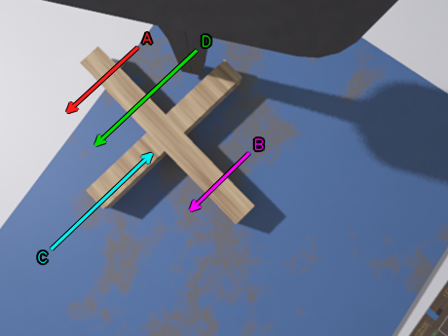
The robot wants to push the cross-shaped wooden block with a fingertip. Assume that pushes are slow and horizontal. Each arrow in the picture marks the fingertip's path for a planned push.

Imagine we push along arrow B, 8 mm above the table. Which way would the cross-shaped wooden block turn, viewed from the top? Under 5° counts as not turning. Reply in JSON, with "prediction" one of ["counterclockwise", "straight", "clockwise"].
{"prediction": "clockwise"}
